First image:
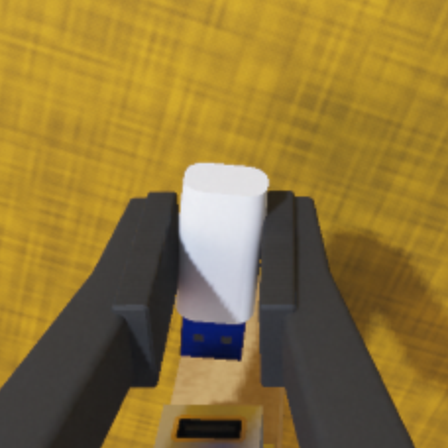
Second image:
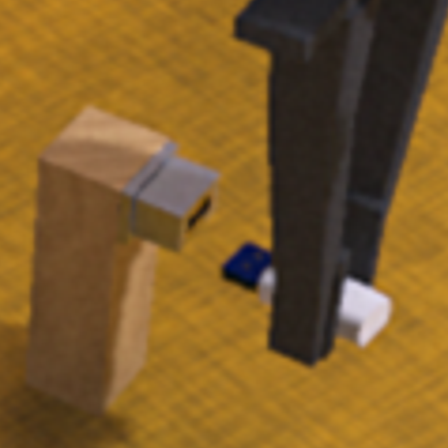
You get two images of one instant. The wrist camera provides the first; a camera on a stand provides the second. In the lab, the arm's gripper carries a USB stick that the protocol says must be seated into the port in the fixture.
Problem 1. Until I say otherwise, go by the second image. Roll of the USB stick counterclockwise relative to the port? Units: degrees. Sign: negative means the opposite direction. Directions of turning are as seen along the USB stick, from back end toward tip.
2
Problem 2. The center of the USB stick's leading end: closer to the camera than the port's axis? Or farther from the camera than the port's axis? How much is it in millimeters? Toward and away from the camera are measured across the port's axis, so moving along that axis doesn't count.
farther, 7 mm
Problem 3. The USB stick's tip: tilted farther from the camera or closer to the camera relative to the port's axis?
farther
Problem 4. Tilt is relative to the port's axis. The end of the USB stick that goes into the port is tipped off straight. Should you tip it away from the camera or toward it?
toward
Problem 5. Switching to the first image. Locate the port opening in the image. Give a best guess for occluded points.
[209, 428]
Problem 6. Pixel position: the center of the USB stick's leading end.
[211, 350]
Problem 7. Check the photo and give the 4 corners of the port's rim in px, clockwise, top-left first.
[179, 418], [242, 419], [240, 439], [175, 438]
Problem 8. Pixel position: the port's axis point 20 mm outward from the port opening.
[203, 349]
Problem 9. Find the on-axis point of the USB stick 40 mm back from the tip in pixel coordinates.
[226, 184]
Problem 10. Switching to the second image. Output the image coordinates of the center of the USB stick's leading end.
[233, 259]
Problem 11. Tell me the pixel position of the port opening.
[199, 213]
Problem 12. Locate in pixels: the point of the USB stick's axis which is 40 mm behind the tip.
[371, 320]
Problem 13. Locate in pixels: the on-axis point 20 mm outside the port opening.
[271, 243]
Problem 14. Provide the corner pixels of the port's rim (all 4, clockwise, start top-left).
[211, 193], [209, 208], [186, 234], [188, 220]
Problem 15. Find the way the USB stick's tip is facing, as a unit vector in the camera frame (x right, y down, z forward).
[-0.77, -0.41, 0.49]
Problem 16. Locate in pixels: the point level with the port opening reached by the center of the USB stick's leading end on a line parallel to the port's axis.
[195, 243]
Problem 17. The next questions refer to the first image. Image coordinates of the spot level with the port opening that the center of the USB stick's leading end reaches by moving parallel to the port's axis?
[214, 391]
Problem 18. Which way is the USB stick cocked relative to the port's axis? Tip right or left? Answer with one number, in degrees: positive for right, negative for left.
-6
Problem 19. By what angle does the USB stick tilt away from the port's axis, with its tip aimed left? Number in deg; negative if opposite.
6
